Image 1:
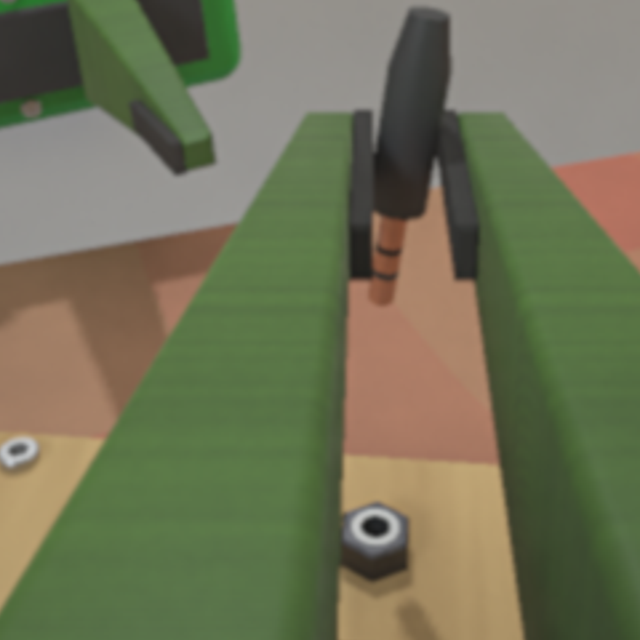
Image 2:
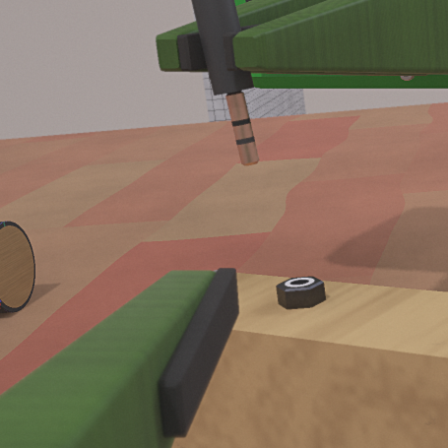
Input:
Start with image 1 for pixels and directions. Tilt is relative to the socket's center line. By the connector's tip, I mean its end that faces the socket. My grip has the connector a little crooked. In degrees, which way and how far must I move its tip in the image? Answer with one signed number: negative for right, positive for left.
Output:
-7°

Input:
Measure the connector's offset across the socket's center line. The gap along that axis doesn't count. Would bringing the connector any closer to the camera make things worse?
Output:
No

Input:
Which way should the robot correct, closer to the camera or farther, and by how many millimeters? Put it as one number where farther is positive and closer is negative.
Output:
-10.9 mm
